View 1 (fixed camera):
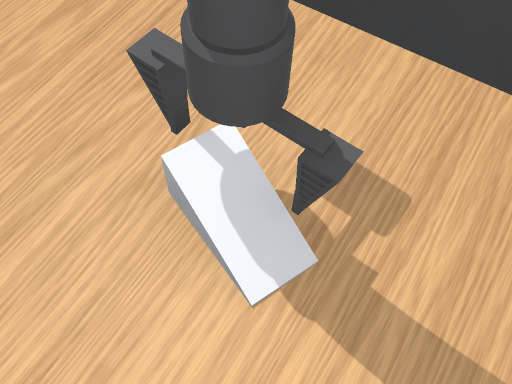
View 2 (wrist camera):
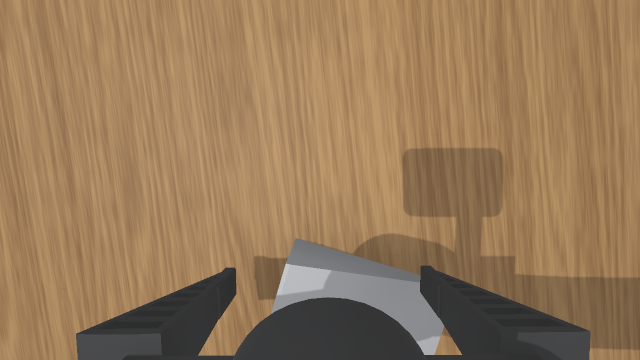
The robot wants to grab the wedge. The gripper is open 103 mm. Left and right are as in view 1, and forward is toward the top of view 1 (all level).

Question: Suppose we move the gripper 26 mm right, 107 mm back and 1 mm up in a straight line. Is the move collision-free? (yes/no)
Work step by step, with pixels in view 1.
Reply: Path of the gripper's tip: (238, 164) to (278, 309)
Height above the table: 28 mm to 29 mm
After 25 mm, a finger hits the wedge at (181, 156).
Answer: no
